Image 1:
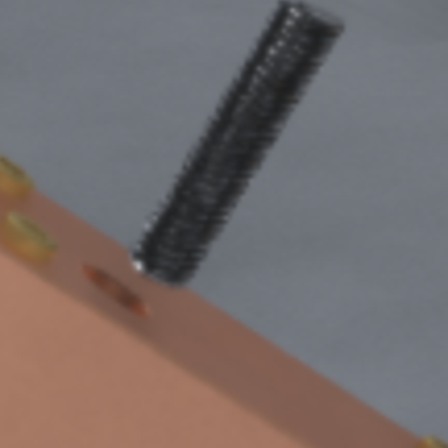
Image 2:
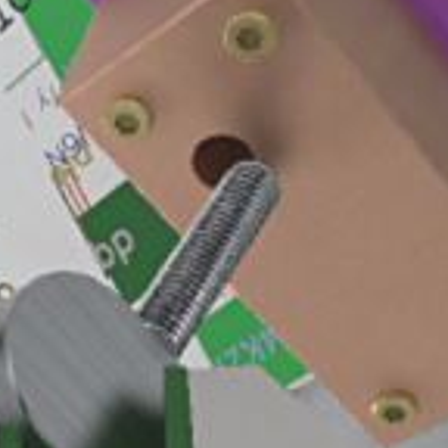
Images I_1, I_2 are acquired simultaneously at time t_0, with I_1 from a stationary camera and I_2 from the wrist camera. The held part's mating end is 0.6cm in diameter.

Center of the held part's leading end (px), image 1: (156, 269)
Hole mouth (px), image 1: (116, 290)
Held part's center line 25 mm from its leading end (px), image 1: (304, 27)
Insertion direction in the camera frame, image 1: [-0.59, 0.80, 0.15]
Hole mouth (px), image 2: (224, 164)
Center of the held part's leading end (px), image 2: (254, 185)
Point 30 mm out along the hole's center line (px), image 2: (174, 350)
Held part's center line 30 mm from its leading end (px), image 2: (136, 364)
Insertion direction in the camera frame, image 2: [0.22, -0.70, 0.68]
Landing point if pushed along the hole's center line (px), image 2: (258, 169)
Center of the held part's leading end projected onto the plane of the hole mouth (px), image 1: (136, 296)
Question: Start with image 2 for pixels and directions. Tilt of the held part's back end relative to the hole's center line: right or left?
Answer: Left
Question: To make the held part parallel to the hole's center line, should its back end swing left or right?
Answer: Right
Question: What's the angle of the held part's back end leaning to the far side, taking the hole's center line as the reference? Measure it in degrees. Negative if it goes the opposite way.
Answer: +2
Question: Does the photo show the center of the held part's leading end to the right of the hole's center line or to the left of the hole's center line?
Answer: Right
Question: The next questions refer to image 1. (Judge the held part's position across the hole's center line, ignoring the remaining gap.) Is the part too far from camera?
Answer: Yes
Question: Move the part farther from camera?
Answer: No
